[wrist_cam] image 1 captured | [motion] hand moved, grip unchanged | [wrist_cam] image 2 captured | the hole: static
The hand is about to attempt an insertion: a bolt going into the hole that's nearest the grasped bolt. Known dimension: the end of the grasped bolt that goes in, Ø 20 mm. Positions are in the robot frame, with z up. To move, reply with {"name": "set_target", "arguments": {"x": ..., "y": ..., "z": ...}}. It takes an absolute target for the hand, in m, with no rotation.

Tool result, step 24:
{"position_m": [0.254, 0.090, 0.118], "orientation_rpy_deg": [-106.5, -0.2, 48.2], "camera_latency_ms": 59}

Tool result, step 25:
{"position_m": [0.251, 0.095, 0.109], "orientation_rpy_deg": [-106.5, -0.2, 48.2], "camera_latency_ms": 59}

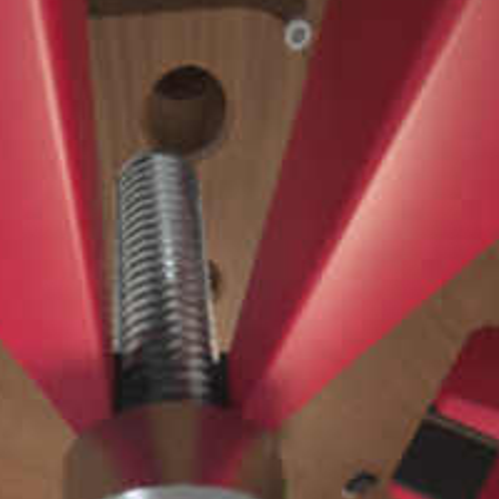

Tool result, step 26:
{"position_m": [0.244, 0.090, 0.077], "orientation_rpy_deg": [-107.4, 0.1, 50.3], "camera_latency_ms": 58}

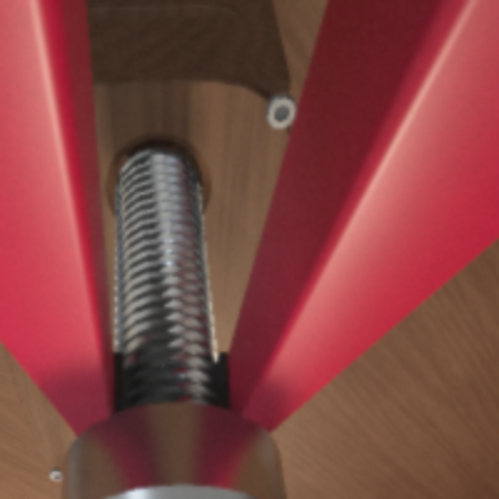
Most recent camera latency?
58 ms
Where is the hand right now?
[0.244, 0.090, 0.077]
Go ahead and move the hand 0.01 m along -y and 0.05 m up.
{"name": "set_target", "arguments": {"x": 0.244, "y": 0.080, "z": 0.127}}
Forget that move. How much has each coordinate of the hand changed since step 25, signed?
[-0.007, -0.005, -0.032]
